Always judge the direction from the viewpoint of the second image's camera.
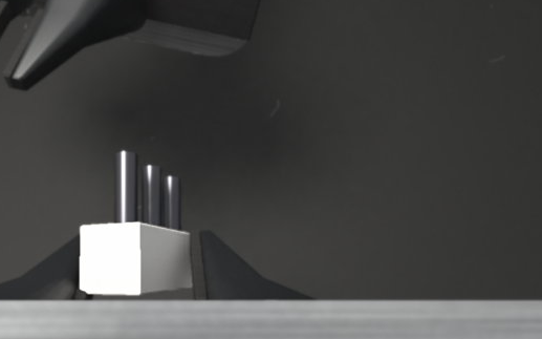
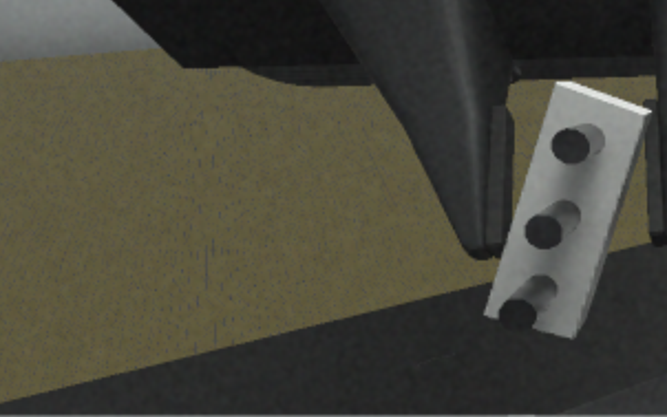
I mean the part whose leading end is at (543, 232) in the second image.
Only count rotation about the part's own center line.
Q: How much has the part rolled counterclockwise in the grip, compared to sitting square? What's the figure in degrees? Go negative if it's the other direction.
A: -23
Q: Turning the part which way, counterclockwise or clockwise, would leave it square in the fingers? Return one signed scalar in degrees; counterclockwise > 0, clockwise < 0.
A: +23
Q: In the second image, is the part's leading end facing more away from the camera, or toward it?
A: Toward
